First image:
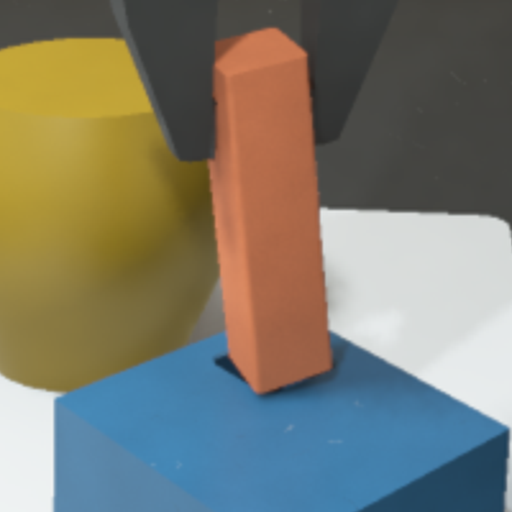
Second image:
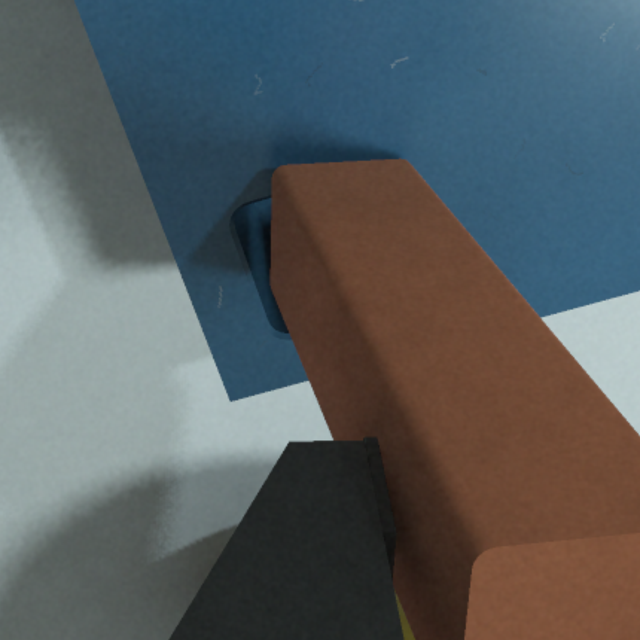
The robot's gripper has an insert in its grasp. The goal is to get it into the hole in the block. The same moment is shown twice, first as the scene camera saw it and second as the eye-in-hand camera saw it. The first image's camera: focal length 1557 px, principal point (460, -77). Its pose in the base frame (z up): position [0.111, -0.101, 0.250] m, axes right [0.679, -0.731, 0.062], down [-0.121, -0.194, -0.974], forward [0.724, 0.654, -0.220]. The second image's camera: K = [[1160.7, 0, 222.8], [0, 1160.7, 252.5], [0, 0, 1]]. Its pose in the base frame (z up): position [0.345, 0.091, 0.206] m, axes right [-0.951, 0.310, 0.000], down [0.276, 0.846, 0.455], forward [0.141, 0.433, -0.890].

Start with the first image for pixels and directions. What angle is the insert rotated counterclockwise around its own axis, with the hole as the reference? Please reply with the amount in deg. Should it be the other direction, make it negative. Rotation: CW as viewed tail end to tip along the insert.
-18
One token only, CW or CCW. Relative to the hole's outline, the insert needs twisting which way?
CCW
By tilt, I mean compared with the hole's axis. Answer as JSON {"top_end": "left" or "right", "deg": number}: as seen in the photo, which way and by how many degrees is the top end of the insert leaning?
{"top_end": "left", "deg": 7}
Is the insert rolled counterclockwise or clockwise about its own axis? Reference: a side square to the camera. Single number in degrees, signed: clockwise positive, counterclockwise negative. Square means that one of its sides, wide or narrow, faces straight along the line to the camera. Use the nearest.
-20
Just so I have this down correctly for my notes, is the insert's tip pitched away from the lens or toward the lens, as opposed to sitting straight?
Away
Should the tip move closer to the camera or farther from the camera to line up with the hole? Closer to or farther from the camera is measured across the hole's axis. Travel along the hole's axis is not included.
farther
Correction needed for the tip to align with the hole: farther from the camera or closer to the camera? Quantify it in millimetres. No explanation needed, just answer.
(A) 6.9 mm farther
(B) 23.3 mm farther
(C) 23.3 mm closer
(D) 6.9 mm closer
A
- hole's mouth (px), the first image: (274, 361)
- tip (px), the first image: (280, 360)
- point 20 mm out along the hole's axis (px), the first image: (277, 289)
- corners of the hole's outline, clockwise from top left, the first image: (209, 358), (279, 330), (339, 363), (269, 394)
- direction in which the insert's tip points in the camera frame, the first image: [0.04, 0.94, 0.32]
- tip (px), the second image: (340, 228)
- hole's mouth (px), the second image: (325, 257)
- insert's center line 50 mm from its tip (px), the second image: (448, 409)
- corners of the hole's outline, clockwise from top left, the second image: (228, 212), (381, 167), (419, 300), (274, 340)
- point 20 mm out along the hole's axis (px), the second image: (337, 324)
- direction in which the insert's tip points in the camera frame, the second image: [-0.14, -0.41, 0.90]
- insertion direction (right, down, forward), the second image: [0.00, -0.46, 0.89]
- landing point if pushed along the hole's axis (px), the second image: (337, 216)
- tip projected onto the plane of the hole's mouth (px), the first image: (279, 374)
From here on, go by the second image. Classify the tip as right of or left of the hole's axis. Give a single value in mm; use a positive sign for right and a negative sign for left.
2.9
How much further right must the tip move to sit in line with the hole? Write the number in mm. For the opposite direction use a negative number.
-2.9
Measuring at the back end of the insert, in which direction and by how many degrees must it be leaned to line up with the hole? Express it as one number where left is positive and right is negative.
+9°
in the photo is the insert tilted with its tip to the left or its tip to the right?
left
